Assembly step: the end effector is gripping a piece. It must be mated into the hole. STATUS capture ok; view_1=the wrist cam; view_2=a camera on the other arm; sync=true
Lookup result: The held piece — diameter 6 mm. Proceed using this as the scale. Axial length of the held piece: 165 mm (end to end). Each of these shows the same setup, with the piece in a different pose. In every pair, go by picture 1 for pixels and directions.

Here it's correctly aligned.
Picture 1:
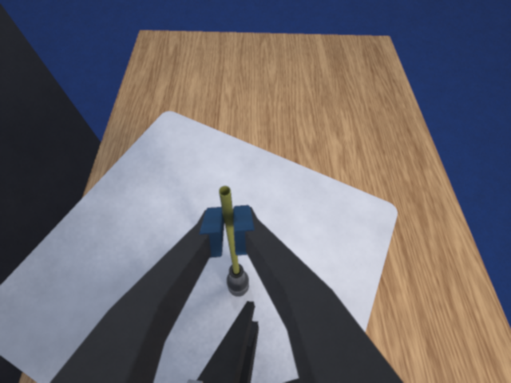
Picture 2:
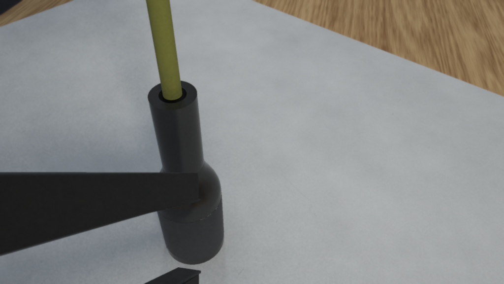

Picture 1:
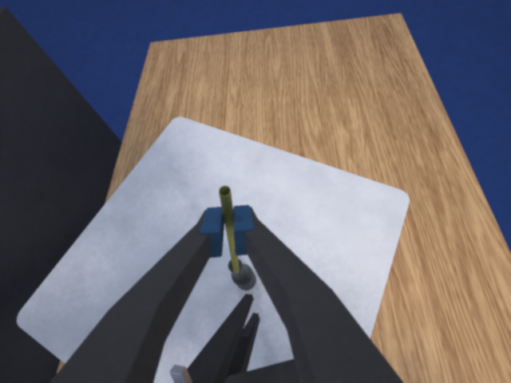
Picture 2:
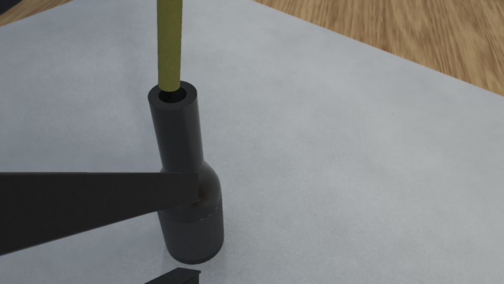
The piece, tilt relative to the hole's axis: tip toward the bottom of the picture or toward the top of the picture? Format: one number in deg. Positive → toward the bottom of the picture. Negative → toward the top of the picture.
1

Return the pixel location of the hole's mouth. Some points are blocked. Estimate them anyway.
[235, 265]

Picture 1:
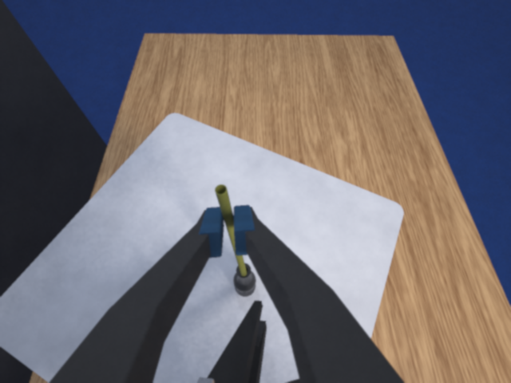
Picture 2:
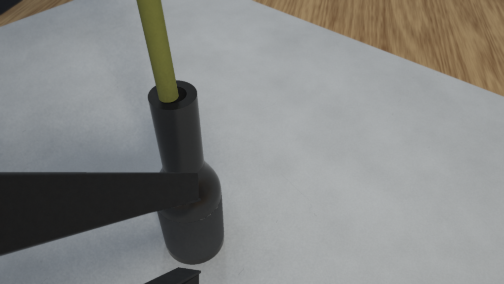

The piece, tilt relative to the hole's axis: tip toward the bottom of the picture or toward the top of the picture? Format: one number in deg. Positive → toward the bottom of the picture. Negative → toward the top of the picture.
1

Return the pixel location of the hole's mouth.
[243, 270]

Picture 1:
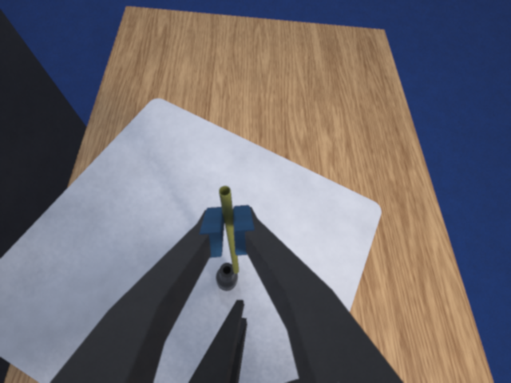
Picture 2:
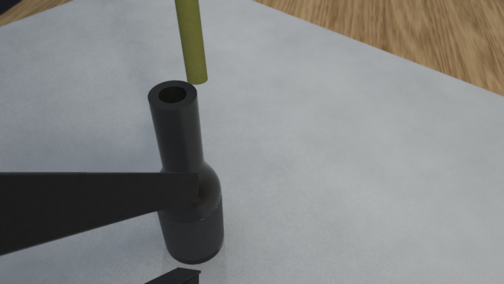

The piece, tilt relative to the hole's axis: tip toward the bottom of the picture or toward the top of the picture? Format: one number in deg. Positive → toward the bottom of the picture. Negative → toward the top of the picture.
4

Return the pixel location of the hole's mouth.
[226, 269]

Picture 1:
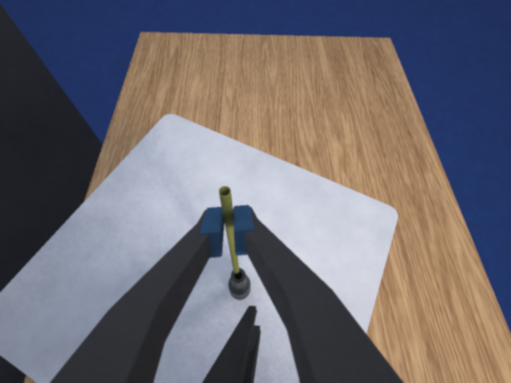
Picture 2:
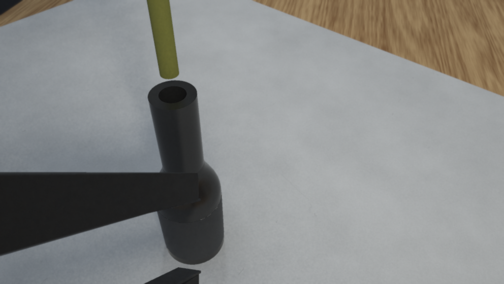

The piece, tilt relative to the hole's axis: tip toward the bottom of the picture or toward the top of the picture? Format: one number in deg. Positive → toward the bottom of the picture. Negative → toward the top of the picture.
0

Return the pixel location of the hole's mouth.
[238, 275]
